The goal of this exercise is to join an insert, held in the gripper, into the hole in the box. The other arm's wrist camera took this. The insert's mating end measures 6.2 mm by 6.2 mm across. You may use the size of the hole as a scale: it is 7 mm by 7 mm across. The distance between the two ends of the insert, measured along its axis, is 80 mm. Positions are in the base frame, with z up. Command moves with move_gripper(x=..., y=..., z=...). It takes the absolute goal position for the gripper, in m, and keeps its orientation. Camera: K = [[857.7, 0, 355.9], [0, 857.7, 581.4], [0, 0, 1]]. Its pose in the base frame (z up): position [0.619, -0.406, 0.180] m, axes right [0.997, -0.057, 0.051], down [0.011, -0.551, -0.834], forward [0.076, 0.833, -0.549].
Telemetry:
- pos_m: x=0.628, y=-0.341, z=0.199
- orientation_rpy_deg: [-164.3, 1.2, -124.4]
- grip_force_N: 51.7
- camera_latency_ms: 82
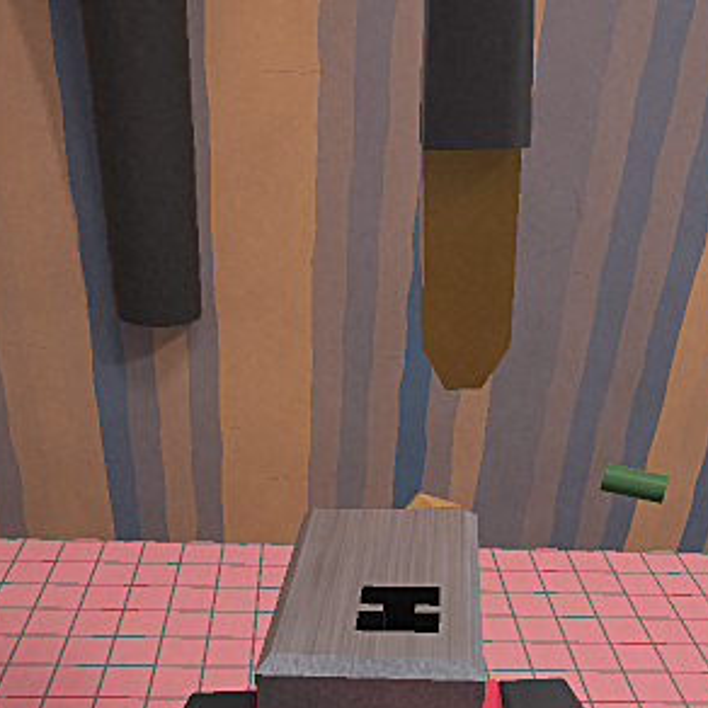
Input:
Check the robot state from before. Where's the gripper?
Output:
x=0.628, y=-0.341, z=0.199

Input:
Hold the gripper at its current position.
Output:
move_gripper(x=0.628, y=-0.341, z=0.199)

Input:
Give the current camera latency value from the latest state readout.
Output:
82 ms
